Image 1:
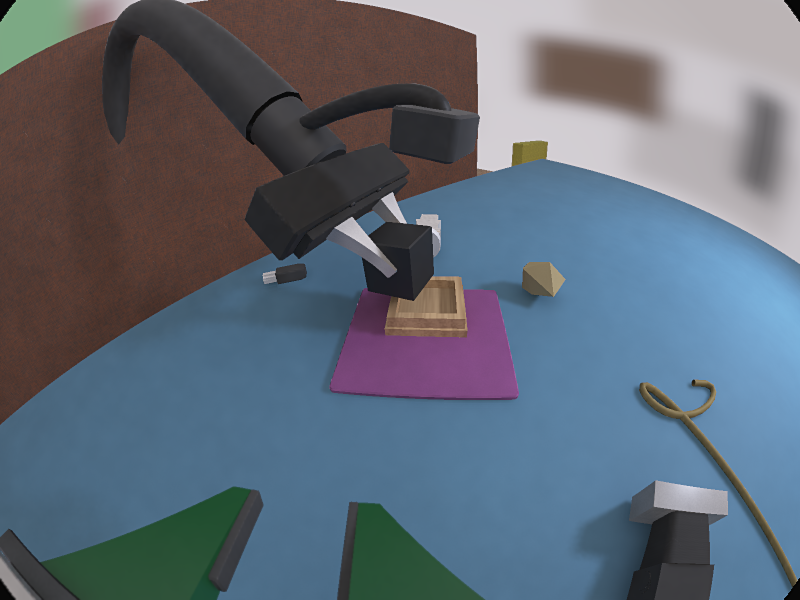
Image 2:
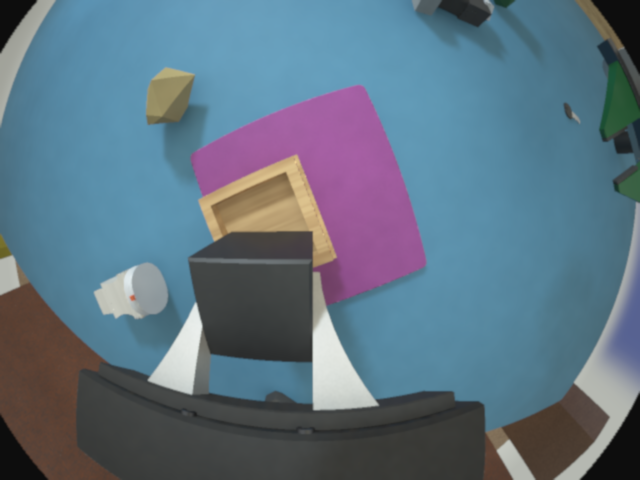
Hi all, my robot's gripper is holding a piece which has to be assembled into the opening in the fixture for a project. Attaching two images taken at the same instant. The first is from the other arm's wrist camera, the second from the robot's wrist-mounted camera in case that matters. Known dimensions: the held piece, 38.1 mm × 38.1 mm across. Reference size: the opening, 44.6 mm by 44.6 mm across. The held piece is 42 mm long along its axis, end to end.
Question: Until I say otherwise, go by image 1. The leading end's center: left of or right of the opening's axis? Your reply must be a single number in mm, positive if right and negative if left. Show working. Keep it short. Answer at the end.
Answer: Leading end at (401, 283), opening at (427, 295)
Gap along the axis ≈ 11.1 mm
Pushed straight in, it lands at (402, 294)
Its miss has a component of 24.8 px left
Scale that way ≈ 1.27 px/mm
Offset = 24.8 / 1.27 = 19.5 mm
Answer: -19.5

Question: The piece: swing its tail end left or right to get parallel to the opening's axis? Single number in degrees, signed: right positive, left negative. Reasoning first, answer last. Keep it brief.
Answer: Leading end at (401, 283)
30 mm back along its center line: (398, 248)
If it were straight, that would be at (399, 248)
The difference has a component of 1.7 px left
At about 1.4 px/mm, that's 1.7 / 1.4 = 1.2 mm
Its tail end leans asin(1.2 / 30) = 2° that way, so its leading end points right
Answer: 2

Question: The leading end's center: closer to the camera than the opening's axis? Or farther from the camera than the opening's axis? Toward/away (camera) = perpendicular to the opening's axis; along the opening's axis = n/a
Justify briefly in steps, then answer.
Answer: Image 1: leading end at (401, 283), opening at (427, 295)
Image 2: leading end at (273, 270), opening at (262, 229)
Let g be the gap along the axis, d the offset away from image 1's camera, and s the offset to the right in image 1
s ≈ -19.5 mm
In image 1 it looks 9.2 mm out along the axis: 0.82 g + 0.58 d + 0.03 s = 9.2
In image 2 it looks 5.9 mm out along the axis: 0.28 g + 0.96 d - 0.08 s = 5.9
Solving: g = 11.0 mm, d = 1.3 mm
Answer: farther

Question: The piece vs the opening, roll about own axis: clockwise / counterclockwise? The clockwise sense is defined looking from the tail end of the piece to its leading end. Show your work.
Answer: Across its leading end, its midline runs from (381, 279) to (423, 287)
Matched to the opening, that would run from (378, 283) to (425, 282)
So it's rolled about 21° clockwise
Answer: clockwise

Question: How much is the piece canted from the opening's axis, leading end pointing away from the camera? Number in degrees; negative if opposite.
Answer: 0

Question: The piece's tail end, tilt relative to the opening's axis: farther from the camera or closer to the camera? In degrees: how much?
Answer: 0°
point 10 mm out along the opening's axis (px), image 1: (427, 284)
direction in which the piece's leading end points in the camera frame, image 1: [0.09, 0.81, 0.58]
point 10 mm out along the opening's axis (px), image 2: (256, 232)
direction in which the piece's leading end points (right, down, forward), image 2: [0.00, -0.21, 0.98]
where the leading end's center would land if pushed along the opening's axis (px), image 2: (277, 263)
